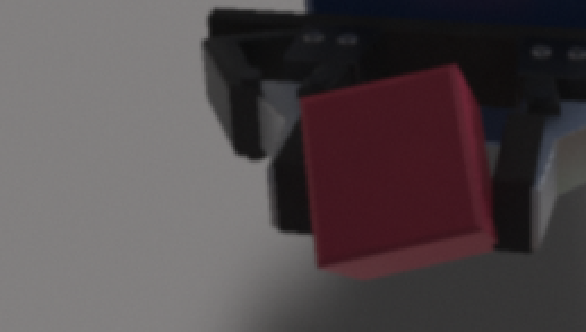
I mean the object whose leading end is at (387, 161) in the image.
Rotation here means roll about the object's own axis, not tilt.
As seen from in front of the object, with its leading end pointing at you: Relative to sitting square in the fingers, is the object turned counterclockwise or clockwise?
counterclockwise
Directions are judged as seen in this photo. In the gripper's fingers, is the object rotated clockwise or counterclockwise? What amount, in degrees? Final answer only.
16° counterclockwise
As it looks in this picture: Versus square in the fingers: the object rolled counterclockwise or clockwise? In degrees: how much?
16° counterclockwise
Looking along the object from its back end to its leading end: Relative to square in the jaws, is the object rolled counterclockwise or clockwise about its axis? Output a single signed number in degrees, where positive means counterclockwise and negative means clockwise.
-16
